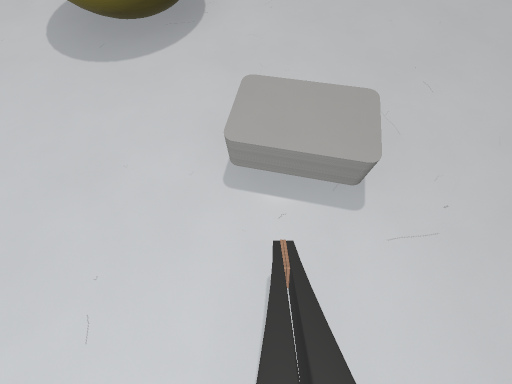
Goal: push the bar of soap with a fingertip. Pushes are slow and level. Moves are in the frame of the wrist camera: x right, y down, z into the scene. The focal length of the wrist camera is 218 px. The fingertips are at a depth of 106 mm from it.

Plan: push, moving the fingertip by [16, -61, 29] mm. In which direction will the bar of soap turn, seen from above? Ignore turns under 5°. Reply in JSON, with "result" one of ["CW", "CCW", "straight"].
{"result": "straight"}

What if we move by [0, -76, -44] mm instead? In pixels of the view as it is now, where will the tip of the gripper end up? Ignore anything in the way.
[301, 21]

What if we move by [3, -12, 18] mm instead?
[284, 220]
